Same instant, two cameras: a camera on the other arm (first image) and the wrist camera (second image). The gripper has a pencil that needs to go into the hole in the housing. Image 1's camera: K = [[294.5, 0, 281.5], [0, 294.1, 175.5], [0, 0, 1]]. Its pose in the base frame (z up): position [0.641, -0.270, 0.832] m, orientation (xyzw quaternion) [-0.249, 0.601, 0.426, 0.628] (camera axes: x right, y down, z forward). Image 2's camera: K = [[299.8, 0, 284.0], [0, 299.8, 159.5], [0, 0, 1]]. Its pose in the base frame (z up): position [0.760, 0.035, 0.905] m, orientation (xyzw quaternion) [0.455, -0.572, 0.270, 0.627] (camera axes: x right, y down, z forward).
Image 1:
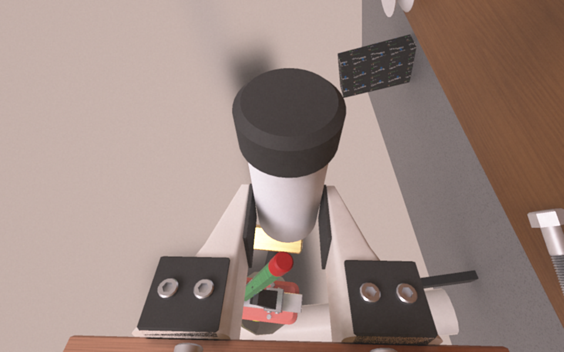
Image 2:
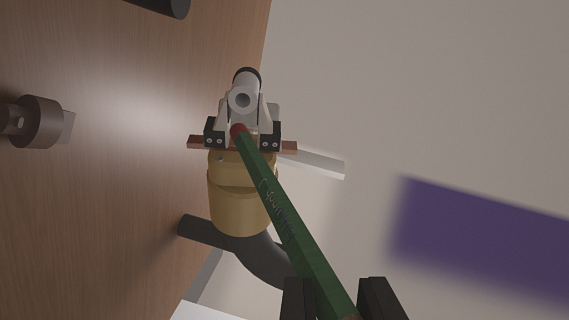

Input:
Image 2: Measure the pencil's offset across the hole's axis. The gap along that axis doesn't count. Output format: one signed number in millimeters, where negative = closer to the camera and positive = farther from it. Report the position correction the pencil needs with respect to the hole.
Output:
-1.9

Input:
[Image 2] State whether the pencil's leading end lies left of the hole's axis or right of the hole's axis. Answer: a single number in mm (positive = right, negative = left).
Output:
1.7

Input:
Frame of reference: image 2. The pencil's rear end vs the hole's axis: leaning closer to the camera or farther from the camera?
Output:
closer

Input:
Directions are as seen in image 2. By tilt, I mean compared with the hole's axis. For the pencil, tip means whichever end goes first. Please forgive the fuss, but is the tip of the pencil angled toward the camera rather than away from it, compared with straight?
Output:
No
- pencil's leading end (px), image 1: [284, 261]
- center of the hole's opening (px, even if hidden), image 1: [287, 215]
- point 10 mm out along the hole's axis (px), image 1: [287, 226]
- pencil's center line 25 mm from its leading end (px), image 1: [272, 271]
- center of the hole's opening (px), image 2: [242, 100]
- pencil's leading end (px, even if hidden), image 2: [238, 130]
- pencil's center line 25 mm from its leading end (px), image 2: [247, 148]
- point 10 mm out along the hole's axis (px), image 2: [241, 104]
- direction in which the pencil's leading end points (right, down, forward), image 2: [-0.32, -0.44, 0.84]
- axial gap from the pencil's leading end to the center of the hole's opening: 49.7 mm
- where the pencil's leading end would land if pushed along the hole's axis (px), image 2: [244, 103]
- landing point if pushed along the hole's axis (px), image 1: [283, 220]

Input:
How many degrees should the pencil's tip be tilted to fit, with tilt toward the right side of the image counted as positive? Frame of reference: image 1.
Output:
-16°

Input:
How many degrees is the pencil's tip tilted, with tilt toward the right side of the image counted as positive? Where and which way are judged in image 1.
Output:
16°
